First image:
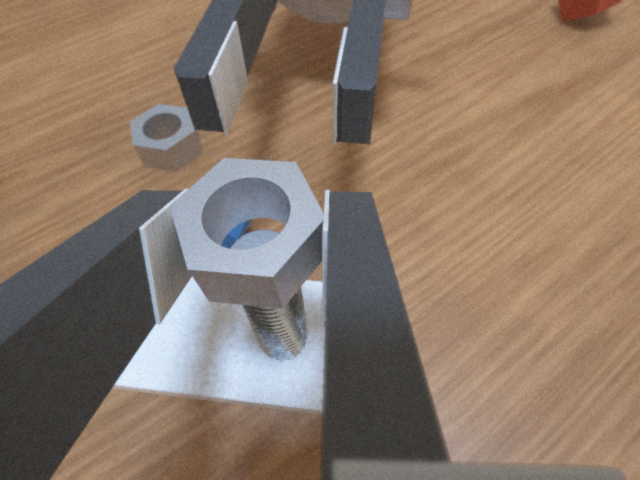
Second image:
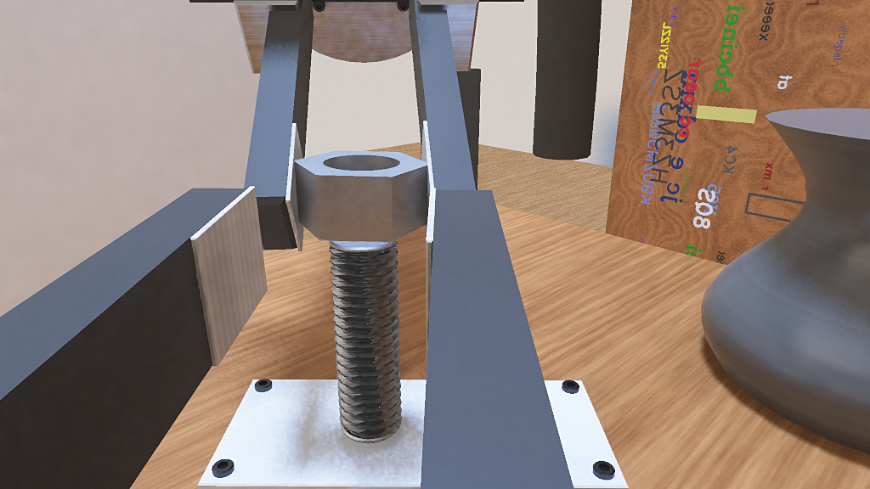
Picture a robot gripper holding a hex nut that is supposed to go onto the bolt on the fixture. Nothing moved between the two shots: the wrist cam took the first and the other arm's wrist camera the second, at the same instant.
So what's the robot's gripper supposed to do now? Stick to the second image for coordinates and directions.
It's lined up and straight, so slide it straight on.
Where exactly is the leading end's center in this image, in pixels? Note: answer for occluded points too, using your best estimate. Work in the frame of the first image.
(258, 249)
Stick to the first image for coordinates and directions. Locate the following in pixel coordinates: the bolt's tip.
(261, 257)
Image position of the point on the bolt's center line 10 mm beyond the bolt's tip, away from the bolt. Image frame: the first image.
(255, 238)
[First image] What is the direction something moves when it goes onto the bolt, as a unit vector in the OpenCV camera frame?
[0.02, 0.54, 0.84]
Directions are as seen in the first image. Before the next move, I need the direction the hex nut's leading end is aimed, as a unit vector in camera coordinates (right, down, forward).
[0.05, 0.54, 0.84]
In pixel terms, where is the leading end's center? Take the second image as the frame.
(362, 222)
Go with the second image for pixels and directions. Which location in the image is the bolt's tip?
(363, 236)
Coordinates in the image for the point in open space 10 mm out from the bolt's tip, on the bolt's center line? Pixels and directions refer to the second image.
(361, 202)
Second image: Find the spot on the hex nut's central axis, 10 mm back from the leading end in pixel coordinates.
(362, 187)
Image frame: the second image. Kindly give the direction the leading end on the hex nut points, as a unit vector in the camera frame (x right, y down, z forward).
[-0.02, 0.94, 0.35]
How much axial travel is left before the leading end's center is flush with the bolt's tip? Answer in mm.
4.2 mm
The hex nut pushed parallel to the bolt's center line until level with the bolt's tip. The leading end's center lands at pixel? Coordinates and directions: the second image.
(363, 236)
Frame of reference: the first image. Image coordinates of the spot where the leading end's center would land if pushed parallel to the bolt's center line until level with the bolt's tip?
(260, 257)
